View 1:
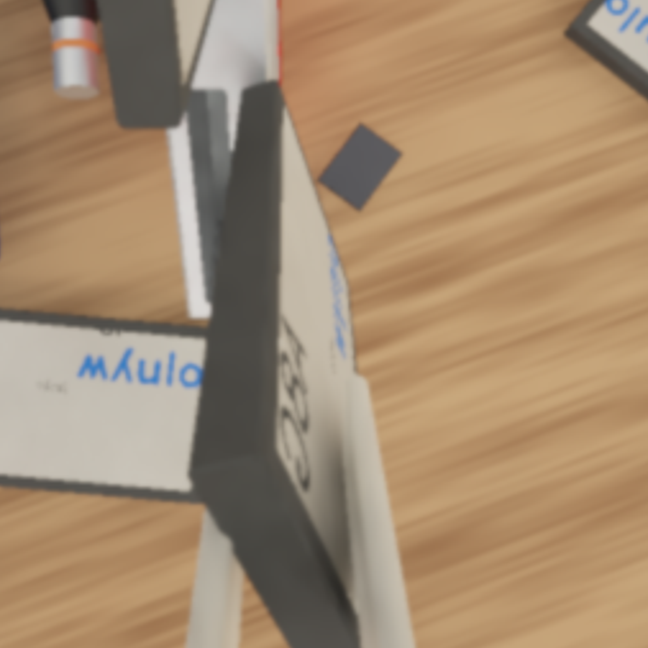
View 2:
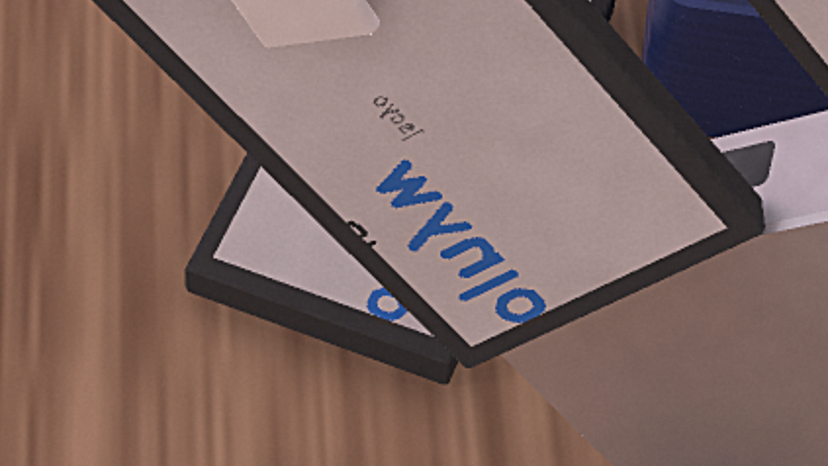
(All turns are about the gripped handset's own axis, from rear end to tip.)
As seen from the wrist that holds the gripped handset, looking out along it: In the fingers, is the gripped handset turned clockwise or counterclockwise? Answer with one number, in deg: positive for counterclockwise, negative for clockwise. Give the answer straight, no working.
17

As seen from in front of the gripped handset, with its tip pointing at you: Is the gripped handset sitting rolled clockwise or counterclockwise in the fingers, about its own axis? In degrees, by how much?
clockwise, 17°

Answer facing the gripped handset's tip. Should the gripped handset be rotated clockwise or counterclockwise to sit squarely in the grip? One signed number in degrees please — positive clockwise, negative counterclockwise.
-17

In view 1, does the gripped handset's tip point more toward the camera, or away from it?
away

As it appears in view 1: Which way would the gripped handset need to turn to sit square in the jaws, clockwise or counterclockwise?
clockwise
